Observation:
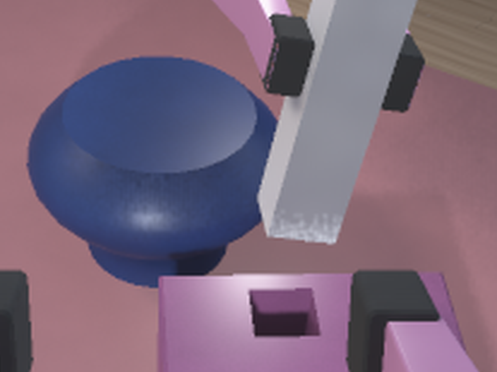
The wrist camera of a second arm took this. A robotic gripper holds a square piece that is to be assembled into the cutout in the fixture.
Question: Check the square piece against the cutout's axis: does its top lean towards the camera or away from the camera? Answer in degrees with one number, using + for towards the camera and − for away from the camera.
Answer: -10.5

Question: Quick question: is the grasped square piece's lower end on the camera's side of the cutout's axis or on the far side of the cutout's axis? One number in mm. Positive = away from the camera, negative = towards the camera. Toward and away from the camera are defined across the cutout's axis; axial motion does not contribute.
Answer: 1.5

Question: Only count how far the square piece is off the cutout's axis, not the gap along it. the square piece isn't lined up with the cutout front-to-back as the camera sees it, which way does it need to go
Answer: forward, toward the camera

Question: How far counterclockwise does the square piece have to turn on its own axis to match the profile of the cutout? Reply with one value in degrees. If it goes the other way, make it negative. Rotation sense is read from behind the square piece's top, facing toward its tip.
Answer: -1.0

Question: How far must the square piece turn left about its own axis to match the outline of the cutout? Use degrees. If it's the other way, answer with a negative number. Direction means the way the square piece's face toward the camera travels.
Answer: 1.0

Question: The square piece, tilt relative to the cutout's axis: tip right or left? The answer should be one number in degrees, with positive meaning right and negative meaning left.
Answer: -8.0

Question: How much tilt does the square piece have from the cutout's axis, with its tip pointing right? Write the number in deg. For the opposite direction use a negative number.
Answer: -8.0

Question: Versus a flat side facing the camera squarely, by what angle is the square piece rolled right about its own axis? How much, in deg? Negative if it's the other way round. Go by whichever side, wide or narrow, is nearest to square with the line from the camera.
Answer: 18.6
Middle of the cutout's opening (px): [284, 312]
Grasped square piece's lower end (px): [295, 220]
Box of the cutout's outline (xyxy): [248, 288, 321, 337]
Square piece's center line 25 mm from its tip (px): [320, 139]
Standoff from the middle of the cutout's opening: 34.7 mm
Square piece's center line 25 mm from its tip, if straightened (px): [305, 146]
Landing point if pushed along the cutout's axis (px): [283, 308]
